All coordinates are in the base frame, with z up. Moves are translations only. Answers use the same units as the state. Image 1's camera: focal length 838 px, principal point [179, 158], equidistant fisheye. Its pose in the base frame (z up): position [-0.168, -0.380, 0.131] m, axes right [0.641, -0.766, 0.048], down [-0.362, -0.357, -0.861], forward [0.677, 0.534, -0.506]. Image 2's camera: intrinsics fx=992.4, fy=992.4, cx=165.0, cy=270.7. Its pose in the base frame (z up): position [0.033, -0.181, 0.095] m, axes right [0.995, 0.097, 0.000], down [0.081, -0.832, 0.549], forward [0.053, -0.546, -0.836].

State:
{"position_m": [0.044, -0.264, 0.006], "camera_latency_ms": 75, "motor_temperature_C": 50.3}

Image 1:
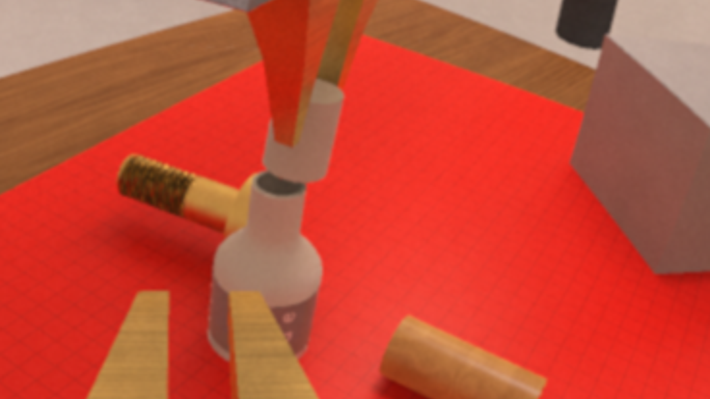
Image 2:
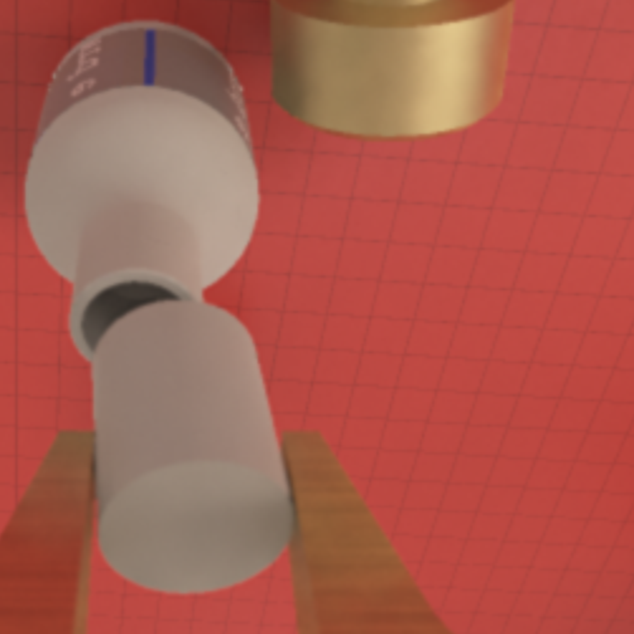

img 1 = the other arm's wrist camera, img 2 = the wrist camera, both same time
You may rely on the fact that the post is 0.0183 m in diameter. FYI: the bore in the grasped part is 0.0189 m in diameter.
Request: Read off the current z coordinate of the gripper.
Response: 0.006
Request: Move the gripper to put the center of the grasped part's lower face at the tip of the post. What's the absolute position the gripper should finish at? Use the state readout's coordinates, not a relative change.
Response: [0.039, -0.262, 0.001]
